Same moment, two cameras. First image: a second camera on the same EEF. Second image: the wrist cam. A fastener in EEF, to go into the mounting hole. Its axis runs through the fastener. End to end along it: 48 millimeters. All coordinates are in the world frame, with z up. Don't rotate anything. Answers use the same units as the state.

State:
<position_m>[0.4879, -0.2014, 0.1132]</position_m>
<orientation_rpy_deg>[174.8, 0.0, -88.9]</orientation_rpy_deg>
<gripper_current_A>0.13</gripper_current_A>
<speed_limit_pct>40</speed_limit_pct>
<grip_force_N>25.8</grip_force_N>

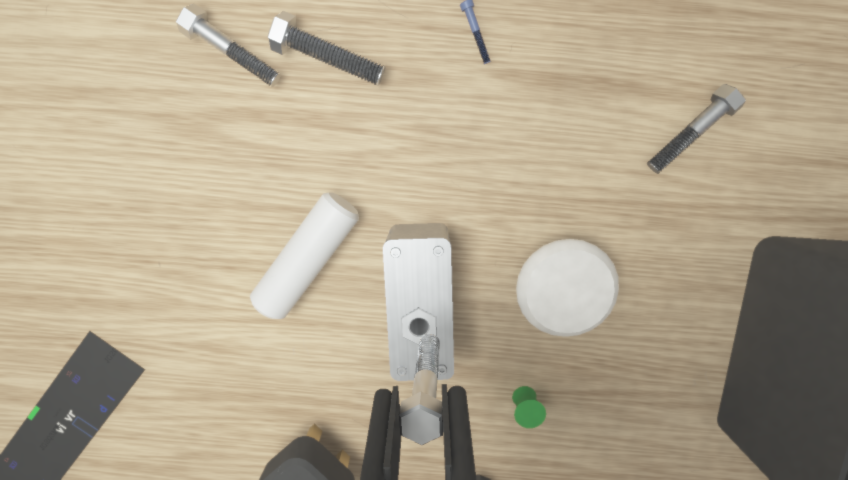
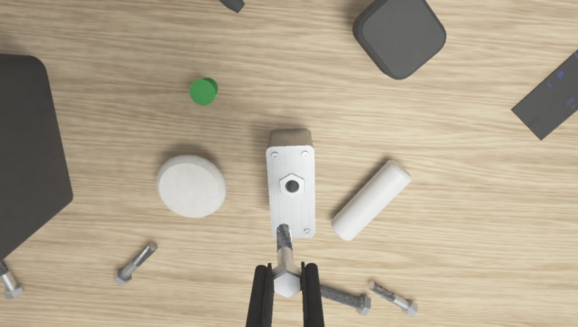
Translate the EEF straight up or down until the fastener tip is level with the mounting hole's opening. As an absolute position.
[0.4879, -0.2014, 0.0778]
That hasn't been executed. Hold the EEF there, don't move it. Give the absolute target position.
[0.4879, -0.2014, 0.1132]
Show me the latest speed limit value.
40%
